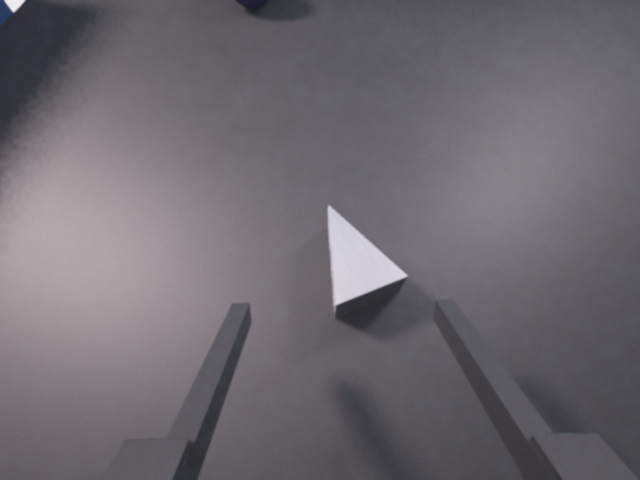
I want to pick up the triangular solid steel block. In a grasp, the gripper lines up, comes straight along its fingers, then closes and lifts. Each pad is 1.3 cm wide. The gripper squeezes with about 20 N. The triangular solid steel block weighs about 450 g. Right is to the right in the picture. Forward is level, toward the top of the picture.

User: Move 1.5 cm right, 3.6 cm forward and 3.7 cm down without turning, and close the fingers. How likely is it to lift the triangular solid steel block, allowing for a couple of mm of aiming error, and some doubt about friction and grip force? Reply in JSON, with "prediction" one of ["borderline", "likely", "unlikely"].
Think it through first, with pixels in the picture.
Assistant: Open fingertips: [288, 278] and [431, 275]
Their height above the table: 1.6 cm
Way in: clear.
The fingers overlap it by 2.8 cm from their tips.
Width at the pads: 4.8 cm
Once gripped, the pads press on it head-on.
Weight: about 450 g
Center of mass: [354, 268]
The pads can hold that.
Answer: {"prediction": "likely"}

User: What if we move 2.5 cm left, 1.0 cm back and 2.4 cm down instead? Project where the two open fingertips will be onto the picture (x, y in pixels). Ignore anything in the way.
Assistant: [216, 339] and [384, 337]
